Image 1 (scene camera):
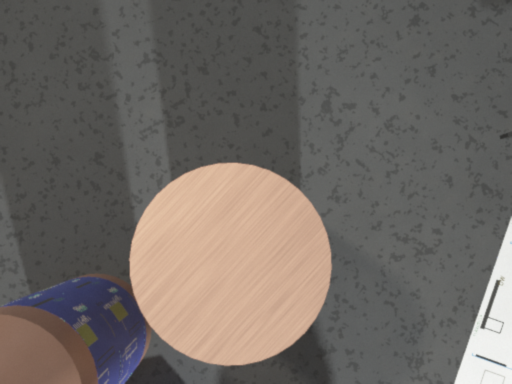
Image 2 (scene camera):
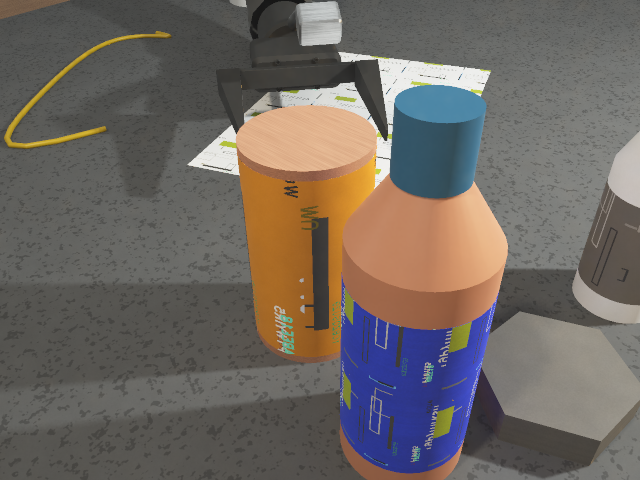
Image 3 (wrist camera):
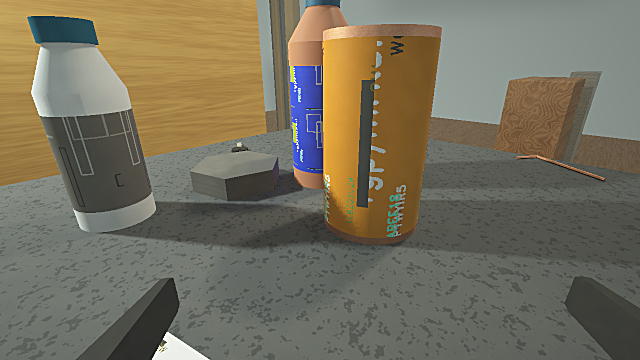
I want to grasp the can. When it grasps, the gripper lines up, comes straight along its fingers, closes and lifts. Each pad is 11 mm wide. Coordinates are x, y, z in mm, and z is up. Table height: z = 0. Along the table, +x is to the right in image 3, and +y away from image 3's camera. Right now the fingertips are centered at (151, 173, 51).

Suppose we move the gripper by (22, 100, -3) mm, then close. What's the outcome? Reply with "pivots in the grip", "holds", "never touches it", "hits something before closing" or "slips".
slips

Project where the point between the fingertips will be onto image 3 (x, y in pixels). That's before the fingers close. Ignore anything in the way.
(380, 169)

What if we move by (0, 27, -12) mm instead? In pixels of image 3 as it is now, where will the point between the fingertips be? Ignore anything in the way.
(357, 261)

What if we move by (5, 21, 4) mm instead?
(378, 234)
